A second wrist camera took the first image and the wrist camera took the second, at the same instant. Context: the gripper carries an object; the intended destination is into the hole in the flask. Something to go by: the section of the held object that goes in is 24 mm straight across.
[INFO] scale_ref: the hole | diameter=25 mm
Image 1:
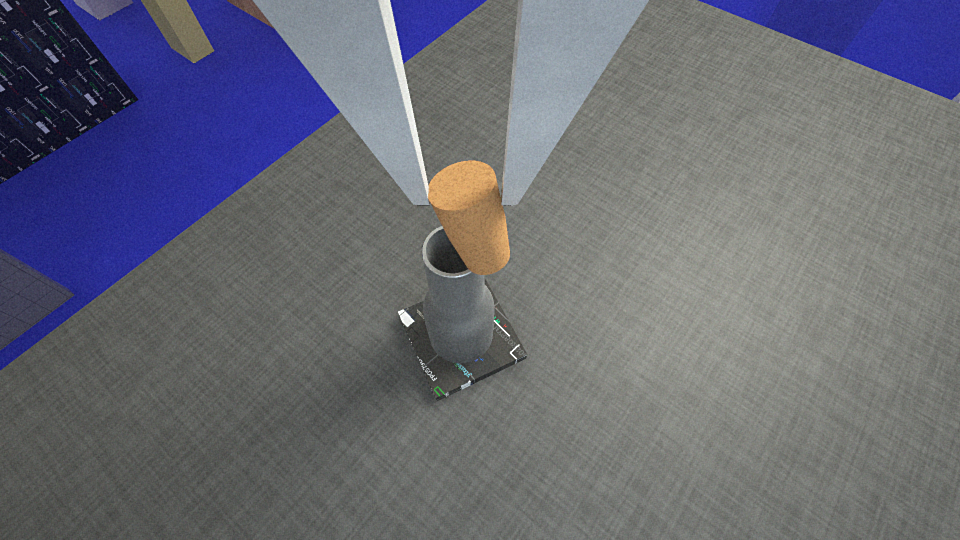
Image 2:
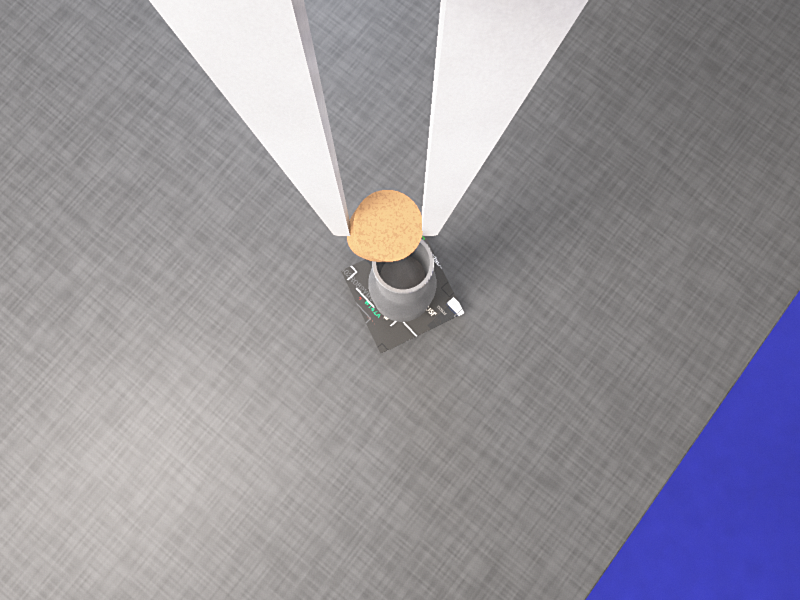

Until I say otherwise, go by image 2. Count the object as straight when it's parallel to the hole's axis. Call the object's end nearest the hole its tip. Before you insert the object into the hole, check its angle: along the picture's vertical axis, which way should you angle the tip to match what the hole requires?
Down

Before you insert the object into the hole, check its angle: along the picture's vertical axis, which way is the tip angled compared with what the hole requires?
Up

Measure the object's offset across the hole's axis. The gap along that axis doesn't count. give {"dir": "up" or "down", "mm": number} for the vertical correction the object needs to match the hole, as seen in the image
{"dir": "down", "mm": 9.8}

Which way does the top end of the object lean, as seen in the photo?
Right

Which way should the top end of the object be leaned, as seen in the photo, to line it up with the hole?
Left
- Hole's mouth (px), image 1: (453, 249)
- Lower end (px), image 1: (487, 256)
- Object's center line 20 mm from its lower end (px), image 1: (475, 224)
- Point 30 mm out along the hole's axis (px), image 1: (449, 209)
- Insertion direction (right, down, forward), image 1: [0.00, 0.49, 0.87]
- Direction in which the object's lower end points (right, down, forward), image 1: [0.24, 0.60, 0.76]
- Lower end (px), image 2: (368, 236)
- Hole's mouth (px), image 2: (403, 262)
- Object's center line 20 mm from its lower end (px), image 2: (377, 231)
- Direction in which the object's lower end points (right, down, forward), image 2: [-0.24, -0.04, 0.97]
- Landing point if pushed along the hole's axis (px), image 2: (370, 242)
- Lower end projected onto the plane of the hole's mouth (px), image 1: (487, 268)

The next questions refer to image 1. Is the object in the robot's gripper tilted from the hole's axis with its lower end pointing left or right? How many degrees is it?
14° right

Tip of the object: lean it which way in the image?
Left
